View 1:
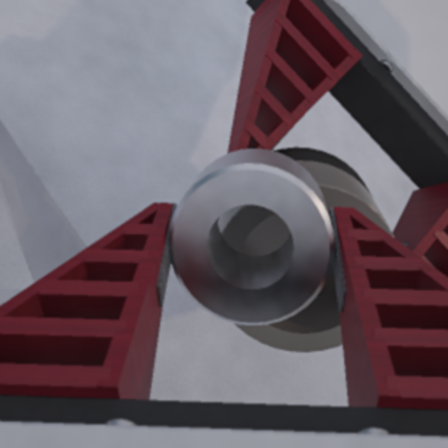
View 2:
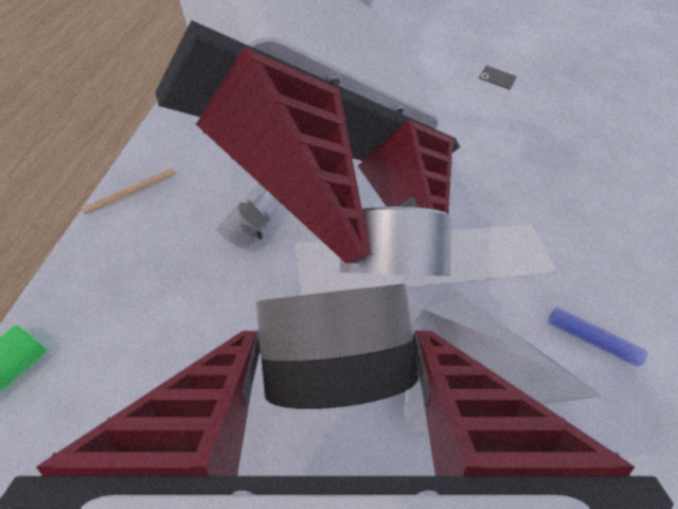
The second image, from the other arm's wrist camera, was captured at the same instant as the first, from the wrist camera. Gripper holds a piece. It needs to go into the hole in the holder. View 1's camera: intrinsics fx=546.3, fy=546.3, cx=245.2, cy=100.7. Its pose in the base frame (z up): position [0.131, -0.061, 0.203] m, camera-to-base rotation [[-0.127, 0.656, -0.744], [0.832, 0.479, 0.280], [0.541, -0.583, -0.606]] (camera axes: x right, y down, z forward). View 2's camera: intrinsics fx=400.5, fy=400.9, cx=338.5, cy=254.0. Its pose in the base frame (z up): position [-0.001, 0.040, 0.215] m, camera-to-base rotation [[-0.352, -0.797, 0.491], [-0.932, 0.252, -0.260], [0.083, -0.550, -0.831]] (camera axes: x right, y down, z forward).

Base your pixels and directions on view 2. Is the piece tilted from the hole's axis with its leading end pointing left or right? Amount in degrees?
9 degrees left

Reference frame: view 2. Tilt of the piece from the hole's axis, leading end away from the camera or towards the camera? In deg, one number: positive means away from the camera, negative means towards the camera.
2

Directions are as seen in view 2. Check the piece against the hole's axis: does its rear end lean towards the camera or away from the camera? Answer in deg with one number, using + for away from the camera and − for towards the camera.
-2
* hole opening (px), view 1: [306, 272]
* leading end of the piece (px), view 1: [255, 219]
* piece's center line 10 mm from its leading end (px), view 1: [252, 233]
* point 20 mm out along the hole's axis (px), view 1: [315, 320]
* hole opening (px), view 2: [331, 292]
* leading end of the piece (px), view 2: [393, 274]
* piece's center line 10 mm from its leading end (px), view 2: [394, 243]
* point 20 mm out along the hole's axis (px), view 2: [324, 230]
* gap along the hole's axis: 3.2 mm
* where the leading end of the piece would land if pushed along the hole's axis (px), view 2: [395, 284]
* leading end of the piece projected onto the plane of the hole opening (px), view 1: [254, 214]

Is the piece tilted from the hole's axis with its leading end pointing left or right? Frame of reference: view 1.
right

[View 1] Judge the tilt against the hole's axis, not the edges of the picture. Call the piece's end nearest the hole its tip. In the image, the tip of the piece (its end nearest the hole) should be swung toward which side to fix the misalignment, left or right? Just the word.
left
